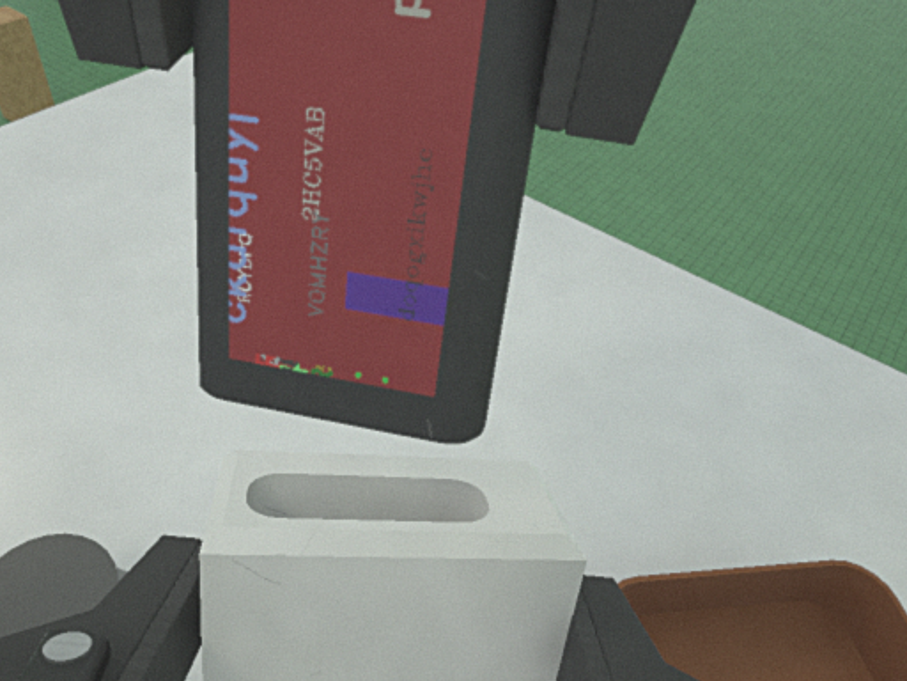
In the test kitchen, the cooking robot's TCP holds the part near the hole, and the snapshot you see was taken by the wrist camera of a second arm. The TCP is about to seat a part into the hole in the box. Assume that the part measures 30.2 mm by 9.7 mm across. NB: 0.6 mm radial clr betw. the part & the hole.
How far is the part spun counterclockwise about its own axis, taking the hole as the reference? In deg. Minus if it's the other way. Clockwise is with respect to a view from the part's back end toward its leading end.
-20

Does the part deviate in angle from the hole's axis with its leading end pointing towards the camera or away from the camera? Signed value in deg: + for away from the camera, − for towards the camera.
-1

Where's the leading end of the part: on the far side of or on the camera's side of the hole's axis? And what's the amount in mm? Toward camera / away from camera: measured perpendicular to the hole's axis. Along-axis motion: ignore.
camera's side, 11.5 mm

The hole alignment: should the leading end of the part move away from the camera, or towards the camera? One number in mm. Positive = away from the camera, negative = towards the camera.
11.5

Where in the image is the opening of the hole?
[370, 497]

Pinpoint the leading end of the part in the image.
[341, 406]

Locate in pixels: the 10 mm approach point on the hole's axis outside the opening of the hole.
[377, 428]

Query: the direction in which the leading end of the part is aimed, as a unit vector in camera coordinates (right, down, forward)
[-0.11, 0.90, 0.42]

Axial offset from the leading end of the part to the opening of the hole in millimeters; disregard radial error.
17.9 mm

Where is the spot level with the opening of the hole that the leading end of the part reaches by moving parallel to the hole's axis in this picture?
[331, 546]

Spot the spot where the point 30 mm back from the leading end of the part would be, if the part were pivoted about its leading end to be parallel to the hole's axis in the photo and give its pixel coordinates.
[364, 91]
